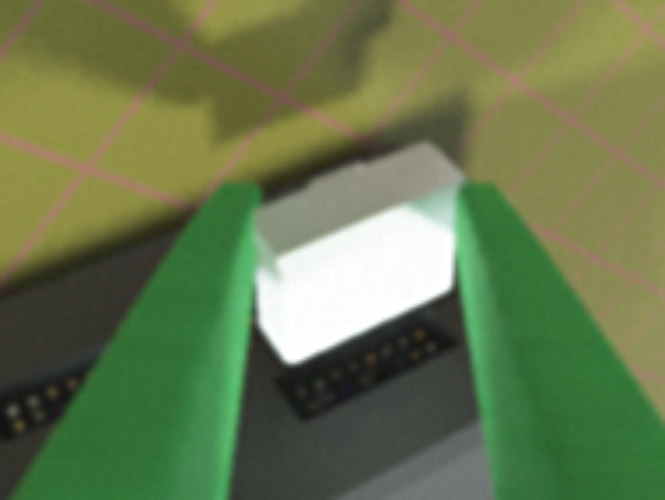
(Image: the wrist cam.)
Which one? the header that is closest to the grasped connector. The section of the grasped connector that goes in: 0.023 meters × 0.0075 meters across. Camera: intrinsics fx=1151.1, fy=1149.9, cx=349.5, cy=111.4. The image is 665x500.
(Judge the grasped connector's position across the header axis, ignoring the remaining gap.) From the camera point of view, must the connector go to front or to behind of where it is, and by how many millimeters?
To front, 2.5 mm
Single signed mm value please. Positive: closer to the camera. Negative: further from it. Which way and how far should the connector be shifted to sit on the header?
2.5
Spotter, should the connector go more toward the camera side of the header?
Yes
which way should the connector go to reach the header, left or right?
right
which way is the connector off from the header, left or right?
left
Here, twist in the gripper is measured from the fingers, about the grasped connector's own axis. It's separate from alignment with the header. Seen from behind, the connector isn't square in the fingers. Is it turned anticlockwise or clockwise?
anticlockwise
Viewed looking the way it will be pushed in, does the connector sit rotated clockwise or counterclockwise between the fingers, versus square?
counterclockwise
